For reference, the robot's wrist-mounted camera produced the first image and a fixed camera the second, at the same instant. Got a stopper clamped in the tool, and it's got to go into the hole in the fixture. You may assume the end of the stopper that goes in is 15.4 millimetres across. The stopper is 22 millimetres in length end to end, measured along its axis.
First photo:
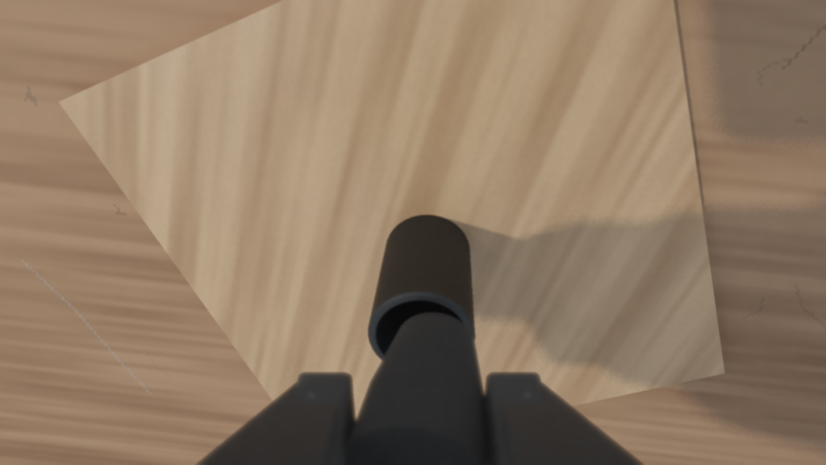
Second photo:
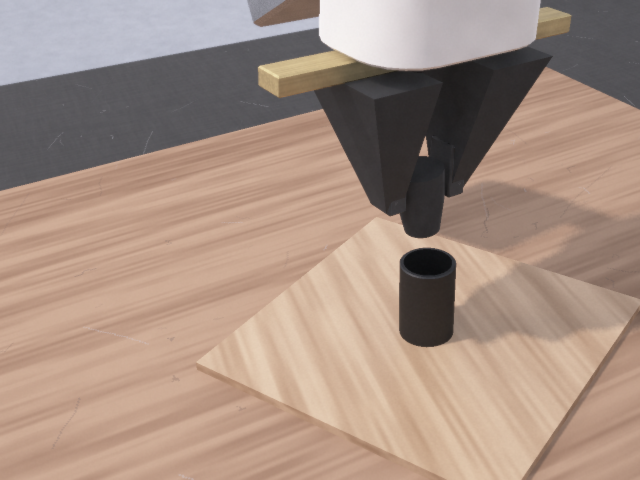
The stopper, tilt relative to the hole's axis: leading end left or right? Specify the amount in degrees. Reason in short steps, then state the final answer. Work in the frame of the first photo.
Leading end at x=435, y=344
20 mm back along its center line: x=416, y=459
If it were straight, that would be at x=431, y=461
The difference has a component of 15.3 px left
At about 8.68 px/mm, that's 15.3 / 8.68 = 1.8 mm
Its tail end leans asin(1.8 / 20) = 5° that way, so its leading end points right
Answer: 5° right

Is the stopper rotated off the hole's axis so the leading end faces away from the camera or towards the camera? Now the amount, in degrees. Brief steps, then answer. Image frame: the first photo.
Leading end at x=435, y=344
20 mm back along its center line: x=416, y=459
If it were straight, that would be at x=431, y=461
The difference has a component of 0.0 px towards the camera
At about 5.66 px/mm, that's 0.0 / 5.66 = 0.0 mm
Its tail end leans asin(0.0 / 20) = 0° that way
Answer: 0°

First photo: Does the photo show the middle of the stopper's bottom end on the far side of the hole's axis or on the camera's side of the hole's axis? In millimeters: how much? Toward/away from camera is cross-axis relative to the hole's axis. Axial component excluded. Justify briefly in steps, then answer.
The first photo: leading end at x=435, y=344, hole at x=421, y=337
The second photo: leading end at x=422, y=228, hole at x=427, y=262
Let g be the gap along the axis, d the offset away from the first photo's camera, and s the offset to the right in the first photo
s ≈ 2.4 mm
In the first photo it looks 0.8 mm out along the axis: 0.65 g + 0.76 d - 0.02 s = 0.8
In the second photo it looks 11.0 mm out along the axis: 0.84 g - 0.43 d + 0.34 s = 11.0
Solving: g = 8.8 mm, d = -6.4 mm
Answer: 6.4 mm to the camera's side
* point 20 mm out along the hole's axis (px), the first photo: x=413, y=434
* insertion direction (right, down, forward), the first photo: [0.06, -0.50, 0.87]
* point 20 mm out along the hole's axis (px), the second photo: x=429, y=208
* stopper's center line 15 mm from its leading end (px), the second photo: x=419, y=189
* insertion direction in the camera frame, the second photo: [0.04, 0.85, 0.53]
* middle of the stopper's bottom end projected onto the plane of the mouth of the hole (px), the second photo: x=421, y=250
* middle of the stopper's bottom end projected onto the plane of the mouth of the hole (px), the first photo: x=437, y=307
